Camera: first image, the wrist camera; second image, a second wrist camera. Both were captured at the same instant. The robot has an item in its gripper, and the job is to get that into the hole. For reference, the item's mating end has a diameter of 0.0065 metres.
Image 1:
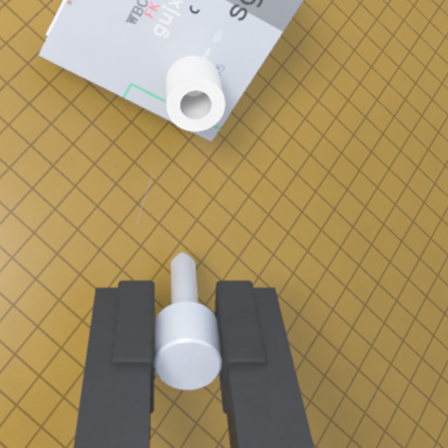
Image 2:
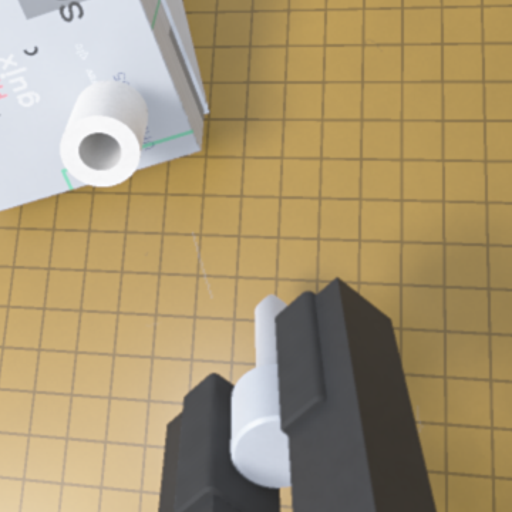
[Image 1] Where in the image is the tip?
(182, 255)

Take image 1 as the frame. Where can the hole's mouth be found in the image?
(195, 105)

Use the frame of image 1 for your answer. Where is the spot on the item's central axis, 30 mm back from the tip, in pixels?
(186, 339)

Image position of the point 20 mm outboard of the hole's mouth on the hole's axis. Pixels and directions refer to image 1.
(200, 143)

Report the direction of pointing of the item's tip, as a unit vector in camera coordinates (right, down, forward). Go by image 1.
[0.00, -0.38, 0.92]

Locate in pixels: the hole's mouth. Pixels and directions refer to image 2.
(100, 151)

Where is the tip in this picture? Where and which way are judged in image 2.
(271, 299)

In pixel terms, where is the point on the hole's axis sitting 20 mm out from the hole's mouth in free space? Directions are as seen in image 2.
(81, 212)

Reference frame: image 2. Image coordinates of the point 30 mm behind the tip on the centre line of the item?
(277, 417)

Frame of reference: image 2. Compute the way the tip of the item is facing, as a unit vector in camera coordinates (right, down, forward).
[0.00, -0.38, 0.92]

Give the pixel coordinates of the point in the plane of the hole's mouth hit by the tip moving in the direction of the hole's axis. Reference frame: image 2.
(271, 299)

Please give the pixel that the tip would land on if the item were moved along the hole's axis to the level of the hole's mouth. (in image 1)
(182, 255)

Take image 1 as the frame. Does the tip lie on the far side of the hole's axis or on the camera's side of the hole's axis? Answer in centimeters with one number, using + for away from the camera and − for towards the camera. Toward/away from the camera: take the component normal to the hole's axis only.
4.41

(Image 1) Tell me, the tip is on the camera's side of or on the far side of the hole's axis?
far side

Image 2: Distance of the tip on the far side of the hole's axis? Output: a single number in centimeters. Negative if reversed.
2.86

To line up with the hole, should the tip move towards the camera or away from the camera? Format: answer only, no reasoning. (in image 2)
towards
